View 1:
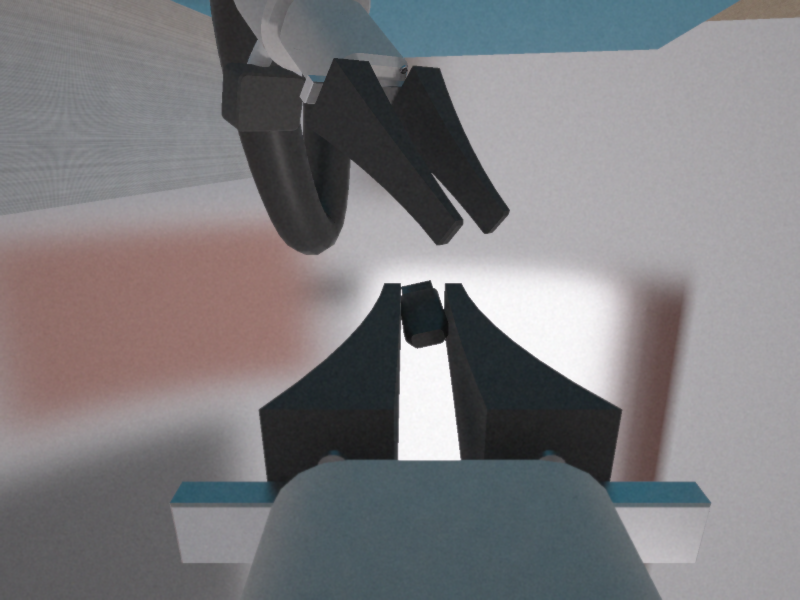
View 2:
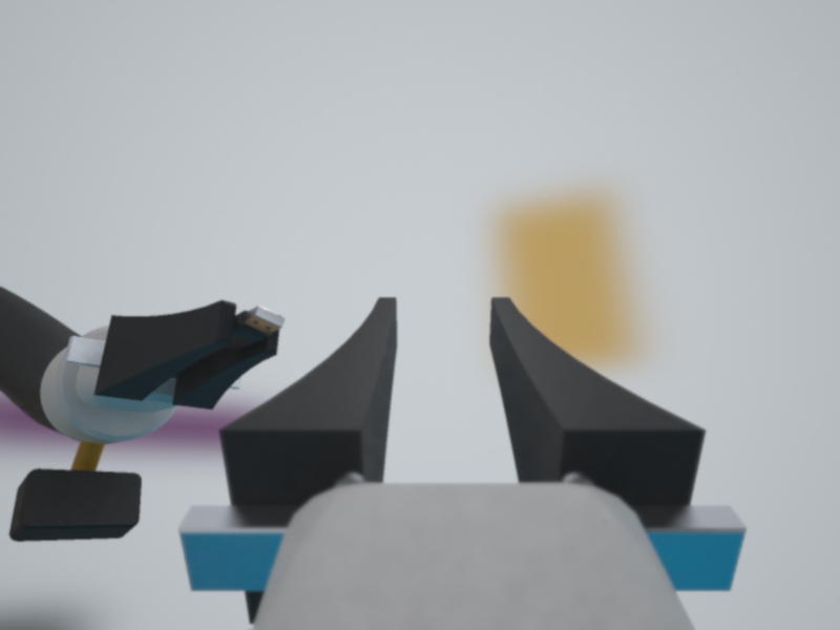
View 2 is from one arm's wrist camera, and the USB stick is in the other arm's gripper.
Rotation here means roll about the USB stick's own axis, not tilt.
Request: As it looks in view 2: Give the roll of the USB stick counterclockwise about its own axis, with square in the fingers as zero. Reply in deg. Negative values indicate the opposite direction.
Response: -12
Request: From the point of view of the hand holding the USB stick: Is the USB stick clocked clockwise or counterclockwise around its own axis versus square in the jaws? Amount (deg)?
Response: Counterclockwise, 12°
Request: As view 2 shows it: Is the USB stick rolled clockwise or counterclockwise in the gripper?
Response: Clockwise
